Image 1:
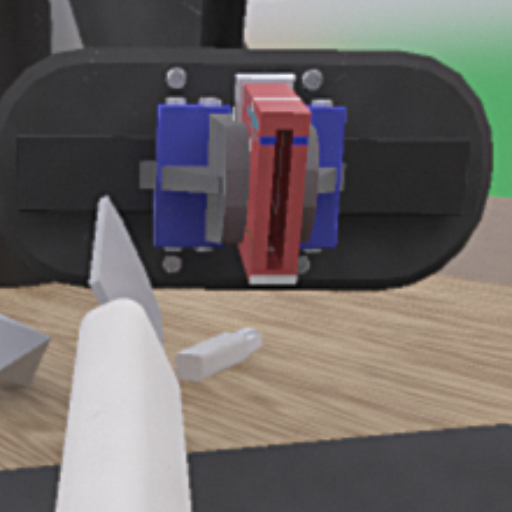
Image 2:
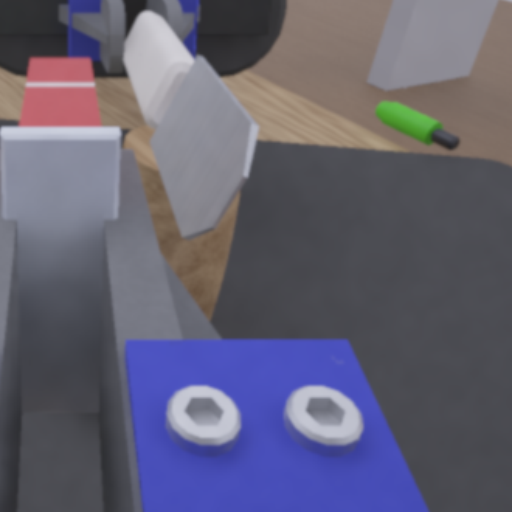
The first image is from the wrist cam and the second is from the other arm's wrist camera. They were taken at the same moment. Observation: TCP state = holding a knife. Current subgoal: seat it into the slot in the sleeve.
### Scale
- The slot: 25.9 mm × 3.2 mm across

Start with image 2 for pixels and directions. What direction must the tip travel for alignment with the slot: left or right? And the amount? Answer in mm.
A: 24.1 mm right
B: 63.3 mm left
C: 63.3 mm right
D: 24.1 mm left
D
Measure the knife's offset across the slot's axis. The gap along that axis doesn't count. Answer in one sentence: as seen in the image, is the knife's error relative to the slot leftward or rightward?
Its error is rightward.
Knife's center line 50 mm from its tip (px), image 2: [181, 111]
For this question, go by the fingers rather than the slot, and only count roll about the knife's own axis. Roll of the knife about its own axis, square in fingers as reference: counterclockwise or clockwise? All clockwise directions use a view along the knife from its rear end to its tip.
Counterclockwise
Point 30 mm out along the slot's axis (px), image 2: [60, 102]
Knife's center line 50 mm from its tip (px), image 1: [130, 334]
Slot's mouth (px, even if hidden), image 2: [60, 156]
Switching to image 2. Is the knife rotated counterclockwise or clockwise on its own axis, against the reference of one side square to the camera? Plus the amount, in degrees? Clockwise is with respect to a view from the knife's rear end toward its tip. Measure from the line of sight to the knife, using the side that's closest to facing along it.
Clockwise, 35°
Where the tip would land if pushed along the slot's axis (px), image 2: [230, 204]
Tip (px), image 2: [229, 202]
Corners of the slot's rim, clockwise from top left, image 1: [276, 129], [293, 129], [282, 269], [265, 269]
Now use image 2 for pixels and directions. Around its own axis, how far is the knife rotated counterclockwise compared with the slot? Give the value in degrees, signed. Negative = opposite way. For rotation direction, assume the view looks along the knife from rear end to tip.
25
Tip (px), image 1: [131, 246]
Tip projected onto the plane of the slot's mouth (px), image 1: [131, 245]
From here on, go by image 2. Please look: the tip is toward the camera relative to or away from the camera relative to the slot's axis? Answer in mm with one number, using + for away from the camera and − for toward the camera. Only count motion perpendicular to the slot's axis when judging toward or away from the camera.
16.4
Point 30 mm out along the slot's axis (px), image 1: [300, 244]
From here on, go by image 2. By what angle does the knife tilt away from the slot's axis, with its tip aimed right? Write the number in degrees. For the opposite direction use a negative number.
0
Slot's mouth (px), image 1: [279, 201]
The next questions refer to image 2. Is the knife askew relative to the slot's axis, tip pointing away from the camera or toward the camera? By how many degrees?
0°
